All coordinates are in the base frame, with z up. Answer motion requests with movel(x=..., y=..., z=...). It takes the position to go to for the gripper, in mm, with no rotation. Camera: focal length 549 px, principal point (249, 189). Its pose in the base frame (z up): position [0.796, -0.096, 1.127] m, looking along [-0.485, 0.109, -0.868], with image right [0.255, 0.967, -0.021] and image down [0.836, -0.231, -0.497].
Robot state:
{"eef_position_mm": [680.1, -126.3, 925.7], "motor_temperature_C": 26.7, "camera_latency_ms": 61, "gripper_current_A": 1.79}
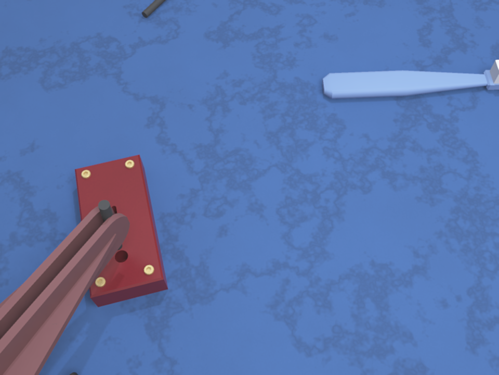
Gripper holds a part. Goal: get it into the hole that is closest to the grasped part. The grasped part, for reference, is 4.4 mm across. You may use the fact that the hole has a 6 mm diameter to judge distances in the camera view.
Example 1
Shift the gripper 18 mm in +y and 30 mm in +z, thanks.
movel(x=680.1, y=-108.3, z=955.7)

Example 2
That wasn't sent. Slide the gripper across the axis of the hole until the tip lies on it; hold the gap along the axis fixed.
movel(x=682.1, y=-126.4, z=925.7)
